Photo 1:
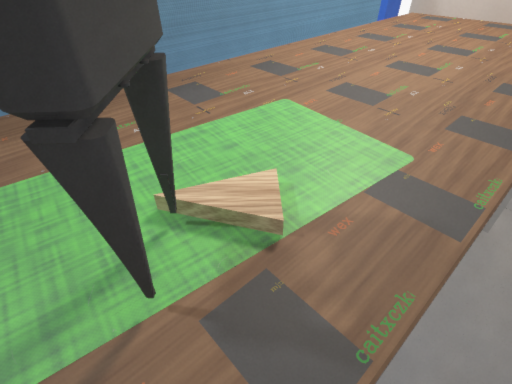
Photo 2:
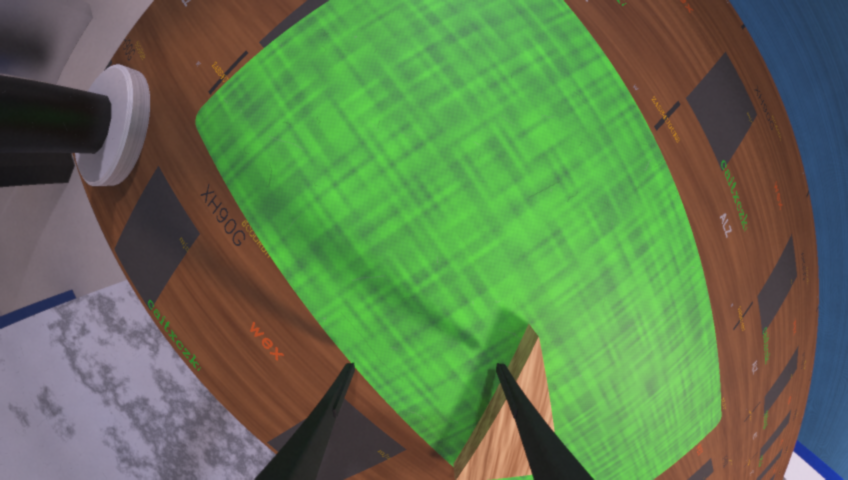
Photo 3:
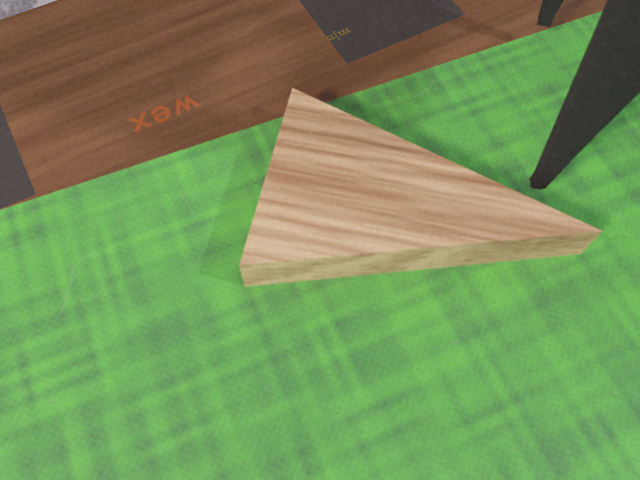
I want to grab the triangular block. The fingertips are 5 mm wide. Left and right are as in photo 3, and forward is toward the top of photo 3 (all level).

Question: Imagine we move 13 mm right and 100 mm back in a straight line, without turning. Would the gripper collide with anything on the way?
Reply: Yes.
